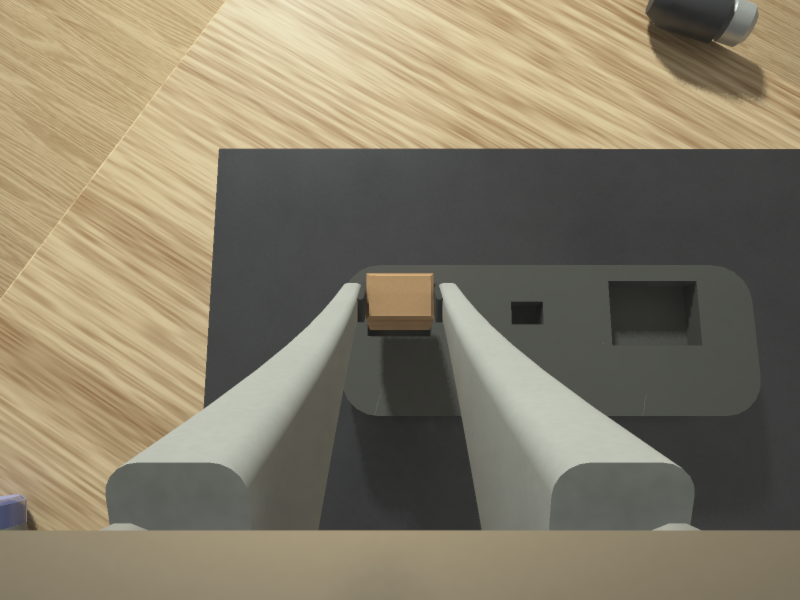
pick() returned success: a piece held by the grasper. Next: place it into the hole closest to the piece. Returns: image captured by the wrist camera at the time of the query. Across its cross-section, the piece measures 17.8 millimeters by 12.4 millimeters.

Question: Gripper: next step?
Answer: It's lined up and straight, so slide it straight in.
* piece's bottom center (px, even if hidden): (399, 309)
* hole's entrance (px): (399, 313)
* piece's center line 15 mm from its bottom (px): (399, 301)
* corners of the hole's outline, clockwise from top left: (367, 290), (431, 290), (431, 336), (367, 336)
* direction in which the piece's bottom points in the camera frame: [-0.01, 0.18, 0.98]
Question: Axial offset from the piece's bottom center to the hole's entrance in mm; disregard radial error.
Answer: Unclear from nearly end-on: roughly 1 to 20 mm. A side view would help.
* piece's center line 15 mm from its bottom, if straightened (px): (399, 301)
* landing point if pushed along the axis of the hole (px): (399, 313)
